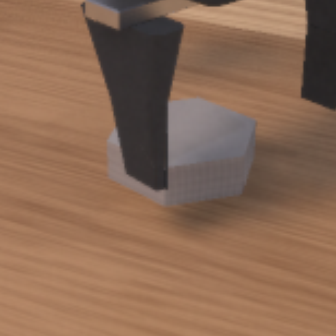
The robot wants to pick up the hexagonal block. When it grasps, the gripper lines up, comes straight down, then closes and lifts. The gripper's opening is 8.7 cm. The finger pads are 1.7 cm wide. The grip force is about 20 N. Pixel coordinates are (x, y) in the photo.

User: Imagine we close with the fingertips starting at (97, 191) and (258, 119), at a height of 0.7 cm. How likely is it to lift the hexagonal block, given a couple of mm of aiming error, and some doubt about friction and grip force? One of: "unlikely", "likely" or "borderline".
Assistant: likely
